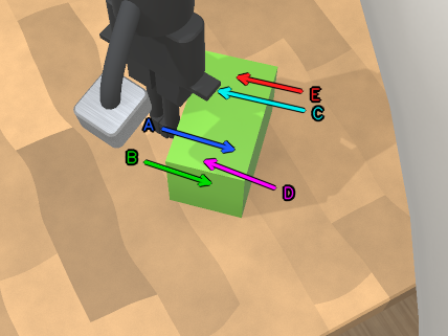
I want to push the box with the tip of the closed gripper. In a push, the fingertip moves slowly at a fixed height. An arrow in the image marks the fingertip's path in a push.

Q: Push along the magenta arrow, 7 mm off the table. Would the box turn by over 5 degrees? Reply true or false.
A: true
